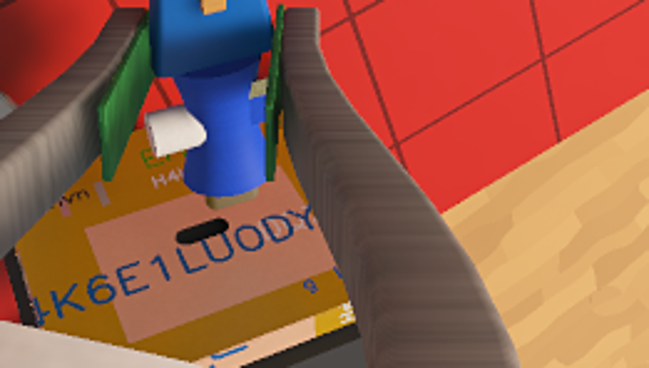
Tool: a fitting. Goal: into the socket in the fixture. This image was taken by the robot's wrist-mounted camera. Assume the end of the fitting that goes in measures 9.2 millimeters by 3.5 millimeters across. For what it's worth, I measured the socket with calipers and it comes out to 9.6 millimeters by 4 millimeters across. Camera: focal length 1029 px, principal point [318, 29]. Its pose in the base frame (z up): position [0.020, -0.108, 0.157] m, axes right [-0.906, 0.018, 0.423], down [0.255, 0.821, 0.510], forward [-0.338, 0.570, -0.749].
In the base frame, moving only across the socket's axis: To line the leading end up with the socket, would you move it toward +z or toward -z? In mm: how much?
-z, 3 mm
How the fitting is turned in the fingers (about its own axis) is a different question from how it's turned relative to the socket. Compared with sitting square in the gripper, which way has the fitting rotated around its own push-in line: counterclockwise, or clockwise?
It has rotated counterclockwise, by 22 degrees.
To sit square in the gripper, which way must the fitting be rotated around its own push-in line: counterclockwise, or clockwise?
It must be rotated clockwise, by 22 degrees.
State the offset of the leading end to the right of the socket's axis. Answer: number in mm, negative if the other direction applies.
+6
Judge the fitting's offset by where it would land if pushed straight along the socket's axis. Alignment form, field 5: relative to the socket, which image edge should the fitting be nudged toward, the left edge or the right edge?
Left edge
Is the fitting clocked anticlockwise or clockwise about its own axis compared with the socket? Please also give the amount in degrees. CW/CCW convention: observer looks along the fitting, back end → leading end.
Clockwise, 3°
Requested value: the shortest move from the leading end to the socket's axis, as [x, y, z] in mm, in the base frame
[5.2, 0.0, -2.6]
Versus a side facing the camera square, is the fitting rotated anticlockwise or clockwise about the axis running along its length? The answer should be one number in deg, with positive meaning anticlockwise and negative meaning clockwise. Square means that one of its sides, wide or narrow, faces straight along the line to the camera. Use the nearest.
+13
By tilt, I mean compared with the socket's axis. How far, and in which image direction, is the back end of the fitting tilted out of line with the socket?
2° to the left
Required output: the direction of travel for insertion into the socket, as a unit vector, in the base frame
[0.00, 1.00, 0.00]
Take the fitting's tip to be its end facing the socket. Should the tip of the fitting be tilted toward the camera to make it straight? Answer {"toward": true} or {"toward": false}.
{"toward": false}
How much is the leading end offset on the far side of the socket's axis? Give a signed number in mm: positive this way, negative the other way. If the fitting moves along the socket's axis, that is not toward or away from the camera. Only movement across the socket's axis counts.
-1
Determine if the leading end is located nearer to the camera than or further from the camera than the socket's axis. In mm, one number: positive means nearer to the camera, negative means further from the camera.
+1
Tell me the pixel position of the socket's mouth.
[202, 231]
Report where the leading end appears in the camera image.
[232, 198]
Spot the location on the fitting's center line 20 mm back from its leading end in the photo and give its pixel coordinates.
[220, 101]
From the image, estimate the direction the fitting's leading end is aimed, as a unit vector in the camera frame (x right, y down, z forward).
[0.06, 0.85, 0.52]
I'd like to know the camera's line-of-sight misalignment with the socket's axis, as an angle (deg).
45°
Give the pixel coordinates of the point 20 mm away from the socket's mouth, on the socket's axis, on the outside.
[192, 143]
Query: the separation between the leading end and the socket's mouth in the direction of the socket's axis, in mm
8 mm
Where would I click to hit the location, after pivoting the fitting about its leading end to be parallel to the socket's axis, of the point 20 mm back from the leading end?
[224, 105]
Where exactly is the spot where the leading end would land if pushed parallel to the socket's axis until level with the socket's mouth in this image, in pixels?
[235, 231]
